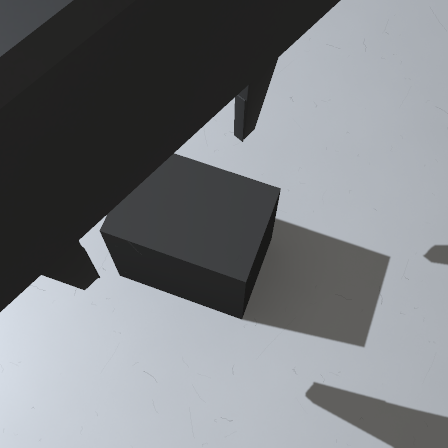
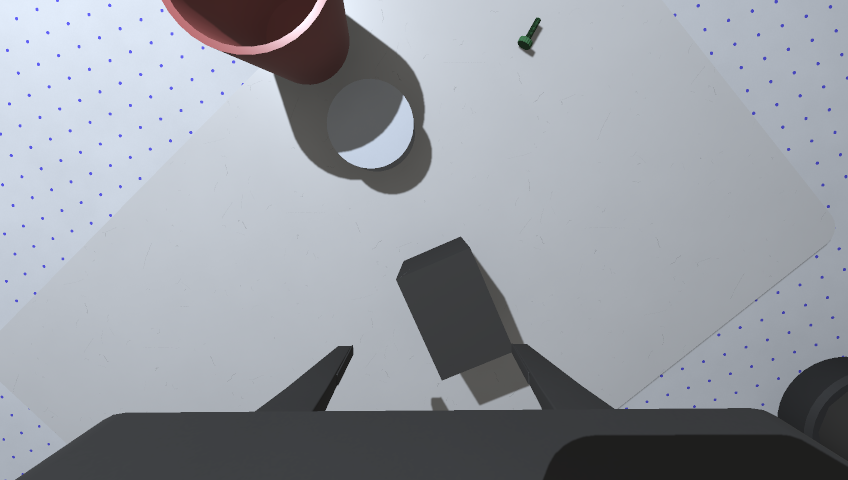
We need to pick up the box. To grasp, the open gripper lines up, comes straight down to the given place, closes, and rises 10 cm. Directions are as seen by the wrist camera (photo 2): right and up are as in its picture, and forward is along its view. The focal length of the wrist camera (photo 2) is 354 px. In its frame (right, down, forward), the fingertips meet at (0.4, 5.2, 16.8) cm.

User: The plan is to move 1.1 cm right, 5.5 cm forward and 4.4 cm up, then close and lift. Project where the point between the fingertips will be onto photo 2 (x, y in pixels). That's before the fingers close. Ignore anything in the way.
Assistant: (447, 252)

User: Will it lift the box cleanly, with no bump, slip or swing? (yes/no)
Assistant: no

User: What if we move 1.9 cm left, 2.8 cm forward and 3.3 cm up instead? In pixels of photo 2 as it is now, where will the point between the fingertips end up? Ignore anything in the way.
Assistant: (396, 273)

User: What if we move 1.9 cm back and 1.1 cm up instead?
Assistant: (433, 336)

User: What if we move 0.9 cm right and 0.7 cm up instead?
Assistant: (450, 333)

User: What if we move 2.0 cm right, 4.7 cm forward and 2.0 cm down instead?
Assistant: (463, 357)

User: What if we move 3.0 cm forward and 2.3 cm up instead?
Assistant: (431, 290)

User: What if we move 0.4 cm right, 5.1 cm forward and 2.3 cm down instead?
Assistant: (435, 360)

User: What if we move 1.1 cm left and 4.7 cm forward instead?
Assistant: (412, 324)

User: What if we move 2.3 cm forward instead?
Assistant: (431, 335)
